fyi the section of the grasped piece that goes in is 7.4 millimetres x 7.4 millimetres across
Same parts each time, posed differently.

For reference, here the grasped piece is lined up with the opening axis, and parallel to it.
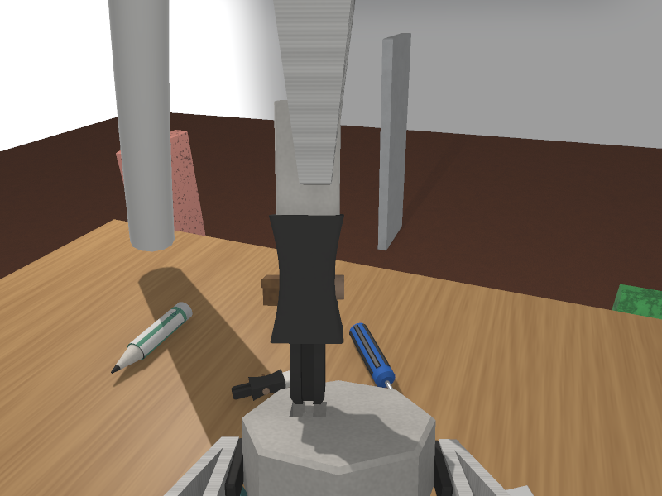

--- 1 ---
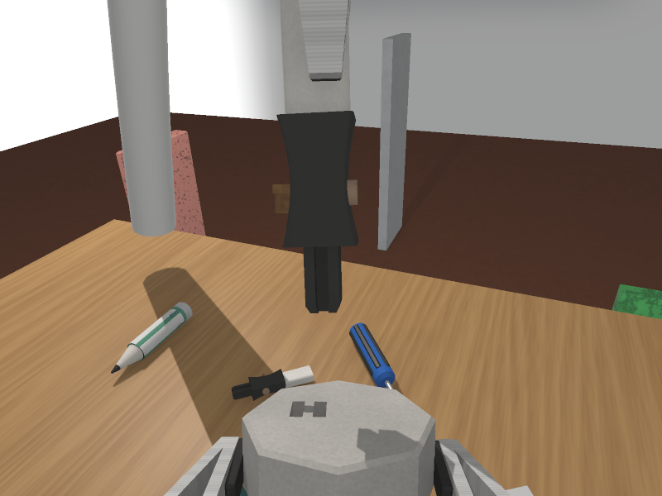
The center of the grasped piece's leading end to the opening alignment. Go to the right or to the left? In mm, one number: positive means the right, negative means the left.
-3.6
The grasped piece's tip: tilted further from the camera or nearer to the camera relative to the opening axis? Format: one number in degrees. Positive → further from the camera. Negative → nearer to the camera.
1
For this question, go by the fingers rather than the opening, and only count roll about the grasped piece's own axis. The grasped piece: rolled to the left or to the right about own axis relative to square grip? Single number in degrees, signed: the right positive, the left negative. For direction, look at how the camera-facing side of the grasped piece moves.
-5
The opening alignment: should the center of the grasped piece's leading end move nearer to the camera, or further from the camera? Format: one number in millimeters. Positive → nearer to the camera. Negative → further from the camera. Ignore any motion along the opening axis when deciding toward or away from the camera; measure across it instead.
-0.3
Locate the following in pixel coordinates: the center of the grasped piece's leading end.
[324, 309]

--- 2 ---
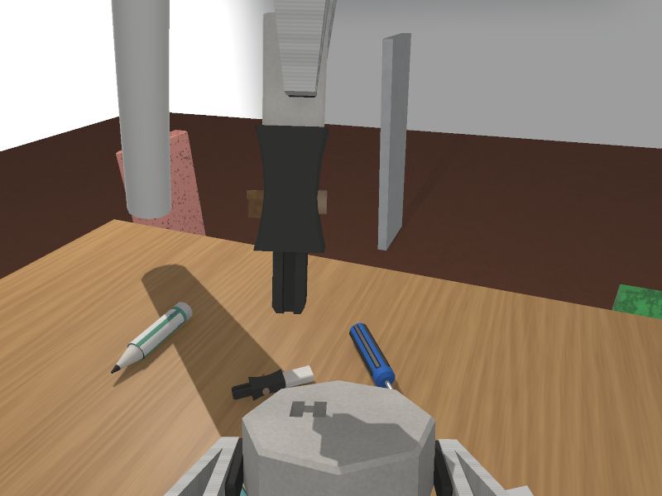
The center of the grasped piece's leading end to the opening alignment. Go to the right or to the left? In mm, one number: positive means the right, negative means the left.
4.3
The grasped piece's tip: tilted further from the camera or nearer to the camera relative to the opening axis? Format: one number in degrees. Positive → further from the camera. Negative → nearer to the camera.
2
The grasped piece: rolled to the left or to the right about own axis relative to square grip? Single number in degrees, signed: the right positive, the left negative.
0
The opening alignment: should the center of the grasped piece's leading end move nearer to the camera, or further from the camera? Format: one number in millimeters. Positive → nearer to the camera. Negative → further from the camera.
6.4
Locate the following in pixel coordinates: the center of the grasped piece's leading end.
[289, 310]

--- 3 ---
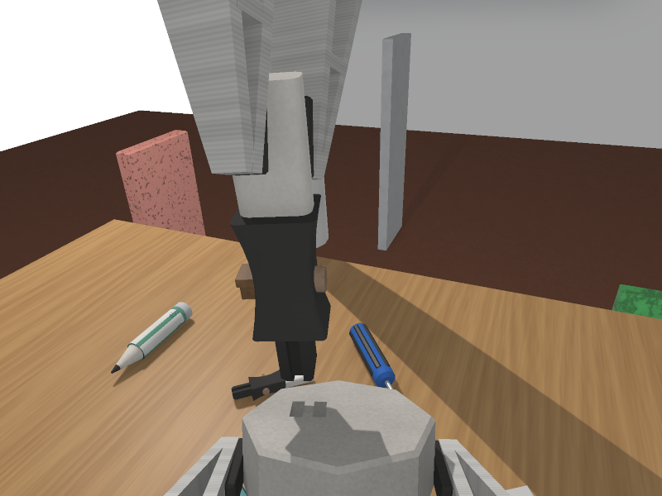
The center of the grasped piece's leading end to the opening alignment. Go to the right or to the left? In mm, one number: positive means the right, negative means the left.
1.9
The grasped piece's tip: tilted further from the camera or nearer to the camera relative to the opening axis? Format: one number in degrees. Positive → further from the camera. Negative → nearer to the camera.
24
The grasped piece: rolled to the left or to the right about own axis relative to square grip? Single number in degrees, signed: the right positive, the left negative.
20
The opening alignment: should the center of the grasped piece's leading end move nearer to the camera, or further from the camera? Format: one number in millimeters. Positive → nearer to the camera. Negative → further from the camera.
3.2
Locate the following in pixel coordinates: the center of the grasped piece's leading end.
[300, 371]

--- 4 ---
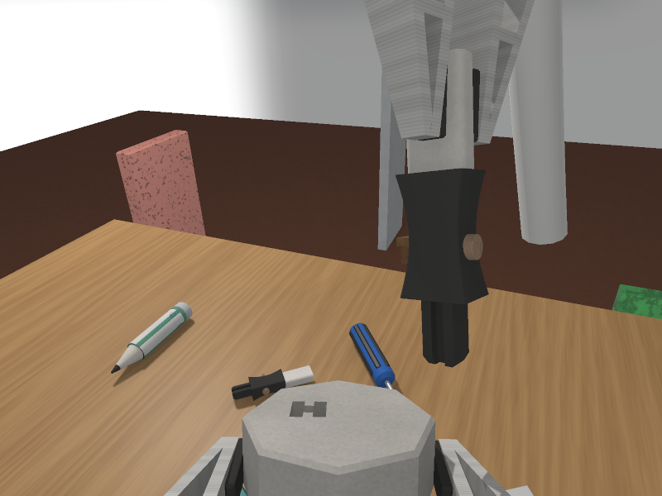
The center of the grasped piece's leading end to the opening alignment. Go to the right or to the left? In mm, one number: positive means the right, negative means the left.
-30.7
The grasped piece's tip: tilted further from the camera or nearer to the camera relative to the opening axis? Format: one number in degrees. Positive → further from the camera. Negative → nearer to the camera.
-1
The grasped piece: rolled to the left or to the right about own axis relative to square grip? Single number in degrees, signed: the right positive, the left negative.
12
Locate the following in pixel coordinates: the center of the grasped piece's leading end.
[446, 361]

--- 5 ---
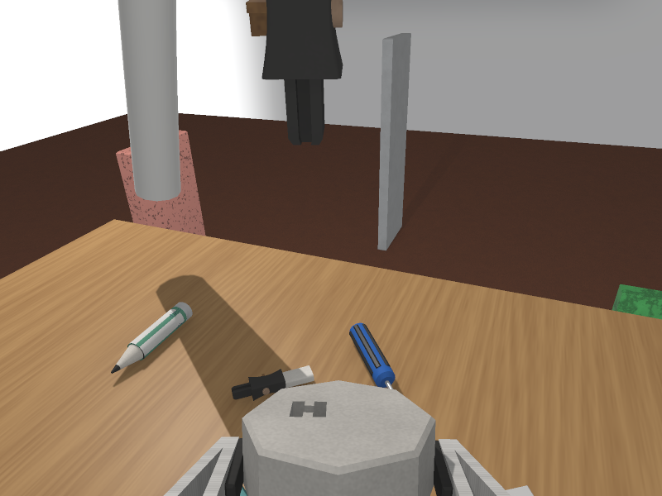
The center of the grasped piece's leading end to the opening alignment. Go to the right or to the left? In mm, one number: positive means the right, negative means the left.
0.1
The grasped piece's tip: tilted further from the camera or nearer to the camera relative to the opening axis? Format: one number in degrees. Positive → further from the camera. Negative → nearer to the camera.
28
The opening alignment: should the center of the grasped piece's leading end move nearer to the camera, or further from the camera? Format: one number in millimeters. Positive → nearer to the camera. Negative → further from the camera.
3.8
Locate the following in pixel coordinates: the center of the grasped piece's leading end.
[307, 140]

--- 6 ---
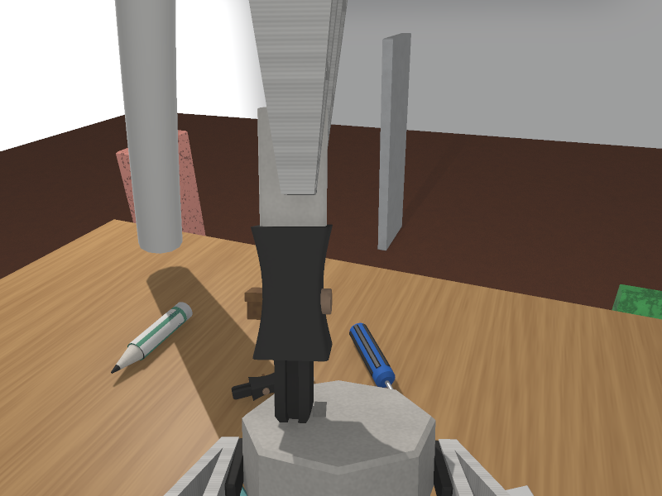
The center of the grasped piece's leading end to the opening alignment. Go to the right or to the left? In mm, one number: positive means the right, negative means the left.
3.1
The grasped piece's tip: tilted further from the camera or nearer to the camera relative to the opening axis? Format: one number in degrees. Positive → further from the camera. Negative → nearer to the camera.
0
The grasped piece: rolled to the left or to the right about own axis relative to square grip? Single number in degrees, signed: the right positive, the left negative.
-2
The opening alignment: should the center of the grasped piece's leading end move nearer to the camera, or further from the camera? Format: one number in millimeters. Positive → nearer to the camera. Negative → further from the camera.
-4.0
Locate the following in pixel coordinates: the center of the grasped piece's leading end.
[294, 416]

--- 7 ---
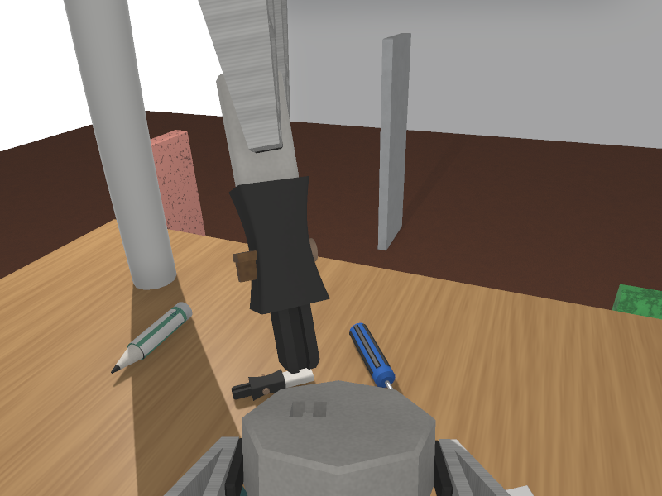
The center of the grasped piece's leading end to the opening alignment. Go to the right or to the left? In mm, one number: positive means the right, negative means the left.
1.9
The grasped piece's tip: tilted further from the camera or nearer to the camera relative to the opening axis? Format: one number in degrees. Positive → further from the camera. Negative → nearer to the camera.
-3
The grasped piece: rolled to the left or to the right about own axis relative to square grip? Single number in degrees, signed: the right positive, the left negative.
23
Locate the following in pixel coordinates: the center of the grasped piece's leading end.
[300, 368]
